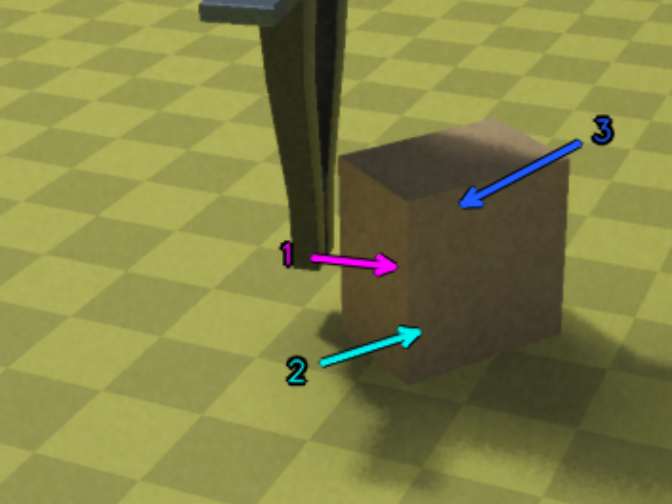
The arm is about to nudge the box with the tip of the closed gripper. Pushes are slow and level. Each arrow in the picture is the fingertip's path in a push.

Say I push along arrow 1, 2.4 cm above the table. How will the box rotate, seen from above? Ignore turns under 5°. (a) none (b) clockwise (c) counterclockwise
c
